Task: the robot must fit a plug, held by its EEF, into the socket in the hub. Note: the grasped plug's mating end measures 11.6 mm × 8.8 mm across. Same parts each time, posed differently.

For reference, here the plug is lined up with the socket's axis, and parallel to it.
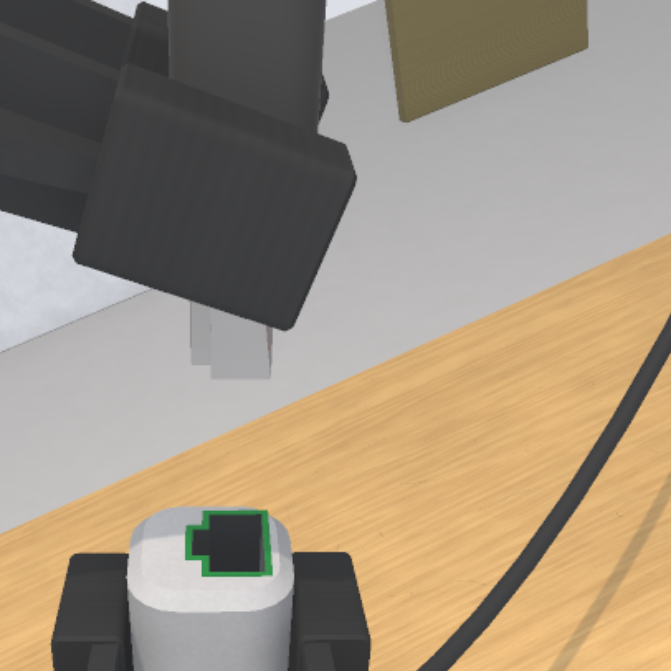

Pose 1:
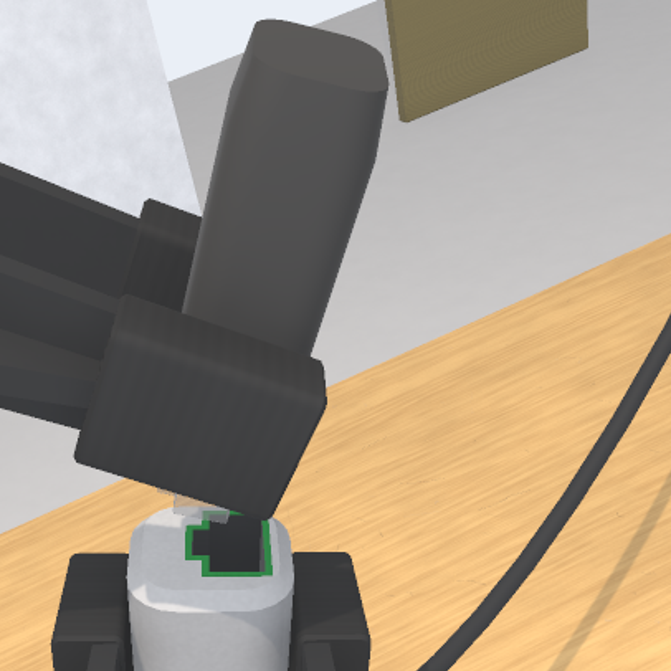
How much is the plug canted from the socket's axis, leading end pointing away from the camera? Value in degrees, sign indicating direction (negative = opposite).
+5
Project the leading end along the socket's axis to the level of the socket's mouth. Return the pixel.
[202, 549]
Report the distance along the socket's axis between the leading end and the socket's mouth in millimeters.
9.6 mm

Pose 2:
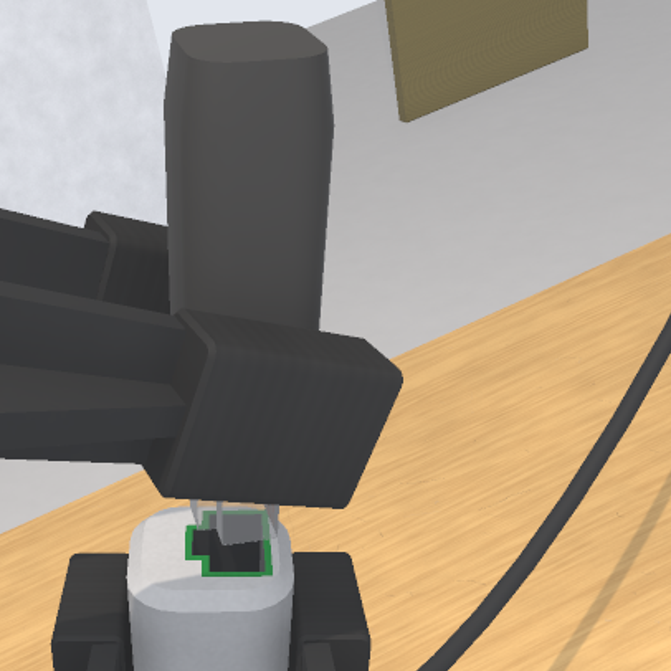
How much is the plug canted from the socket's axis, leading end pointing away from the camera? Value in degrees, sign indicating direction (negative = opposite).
0
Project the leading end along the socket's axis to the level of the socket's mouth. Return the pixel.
[237, 574]
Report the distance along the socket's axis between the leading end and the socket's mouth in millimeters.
9.5 mm
